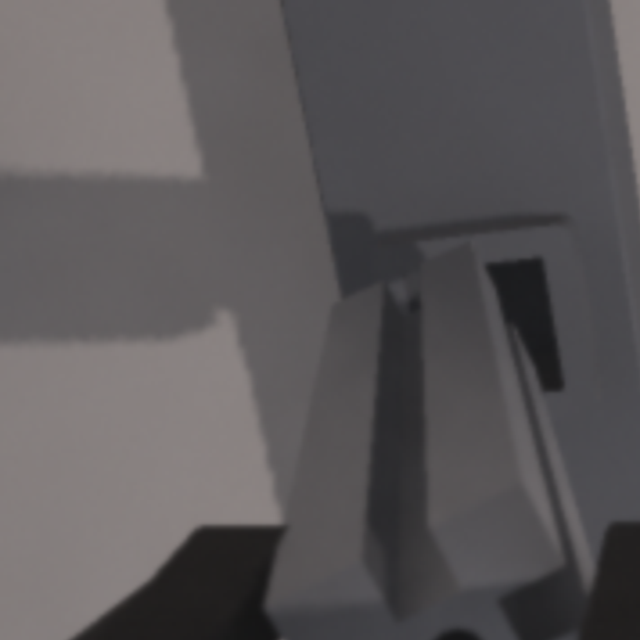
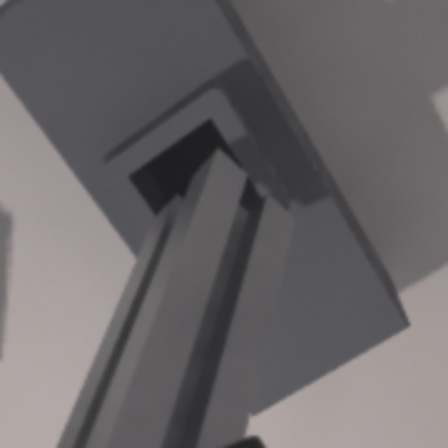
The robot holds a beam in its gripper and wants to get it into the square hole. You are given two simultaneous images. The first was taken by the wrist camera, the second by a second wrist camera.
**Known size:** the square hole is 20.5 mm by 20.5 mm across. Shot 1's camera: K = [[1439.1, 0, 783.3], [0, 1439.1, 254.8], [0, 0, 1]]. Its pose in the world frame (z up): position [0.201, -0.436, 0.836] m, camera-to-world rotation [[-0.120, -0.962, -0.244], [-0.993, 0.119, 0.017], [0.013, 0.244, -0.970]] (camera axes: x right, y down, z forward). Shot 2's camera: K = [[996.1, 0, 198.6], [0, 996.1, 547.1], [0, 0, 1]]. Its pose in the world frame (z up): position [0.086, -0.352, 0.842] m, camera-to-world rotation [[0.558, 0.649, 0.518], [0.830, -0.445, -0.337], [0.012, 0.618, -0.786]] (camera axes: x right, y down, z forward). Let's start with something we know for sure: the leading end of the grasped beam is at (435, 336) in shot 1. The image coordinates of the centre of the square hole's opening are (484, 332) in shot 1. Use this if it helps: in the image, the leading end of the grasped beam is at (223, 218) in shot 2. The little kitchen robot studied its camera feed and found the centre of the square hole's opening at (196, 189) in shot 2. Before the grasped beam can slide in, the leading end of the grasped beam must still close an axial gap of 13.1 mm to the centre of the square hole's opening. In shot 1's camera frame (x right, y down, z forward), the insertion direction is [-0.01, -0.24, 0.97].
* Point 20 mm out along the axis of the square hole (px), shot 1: (456, 377)
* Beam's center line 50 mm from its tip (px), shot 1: (443, 458)
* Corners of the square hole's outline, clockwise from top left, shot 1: (402, 273), (543, 256), (565, 390), (428, 406)
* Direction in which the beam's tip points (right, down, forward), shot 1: [-0.25, -0.20, 0.95]
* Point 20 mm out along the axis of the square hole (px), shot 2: (197, 225)
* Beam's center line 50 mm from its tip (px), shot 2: (174, 368)
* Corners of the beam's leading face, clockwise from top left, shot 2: (218, 148), (295, 218), (229, 282), (154, 218)
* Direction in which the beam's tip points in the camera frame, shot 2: [0.18, -0.71, 0.68]
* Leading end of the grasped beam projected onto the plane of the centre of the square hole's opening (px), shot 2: (221, 196)
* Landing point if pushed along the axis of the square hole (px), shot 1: (455, 309)

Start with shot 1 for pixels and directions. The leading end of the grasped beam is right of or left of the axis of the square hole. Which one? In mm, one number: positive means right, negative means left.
-4.1

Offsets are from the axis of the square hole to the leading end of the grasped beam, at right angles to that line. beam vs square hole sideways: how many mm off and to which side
4.1 mm, left

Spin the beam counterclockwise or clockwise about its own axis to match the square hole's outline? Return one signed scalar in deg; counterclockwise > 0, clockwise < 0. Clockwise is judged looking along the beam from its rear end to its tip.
-16

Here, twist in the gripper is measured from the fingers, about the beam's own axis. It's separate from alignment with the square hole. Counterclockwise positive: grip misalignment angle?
+23°

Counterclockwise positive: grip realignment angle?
-23°

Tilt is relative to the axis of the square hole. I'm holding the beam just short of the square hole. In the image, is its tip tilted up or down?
Down

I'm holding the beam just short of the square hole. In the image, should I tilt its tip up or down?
Up
